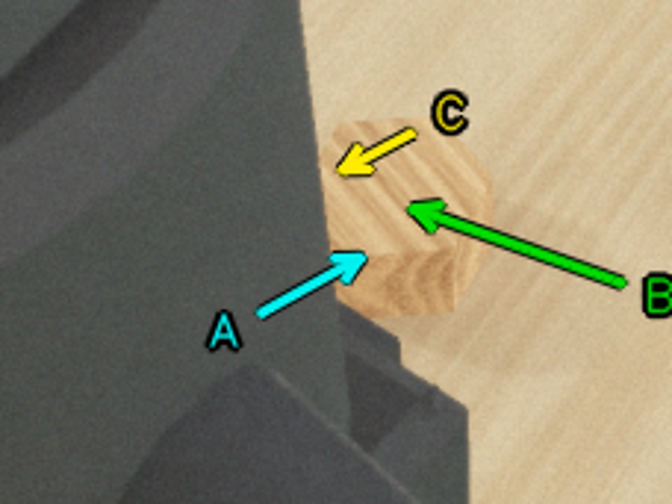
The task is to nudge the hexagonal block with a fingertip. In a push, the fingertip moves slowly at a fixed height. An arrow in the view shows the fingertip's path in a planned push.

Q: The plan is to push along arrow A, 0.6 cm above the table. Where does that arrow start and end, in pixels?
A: From (261, 312) to (360, 257)

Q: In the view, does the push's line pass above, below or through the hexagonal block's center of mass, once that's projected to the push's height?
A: Through it

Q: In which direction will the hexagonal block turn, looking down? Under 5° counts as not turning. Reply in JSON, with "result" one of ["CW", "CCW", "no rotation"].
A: {"result": "no rotation"}
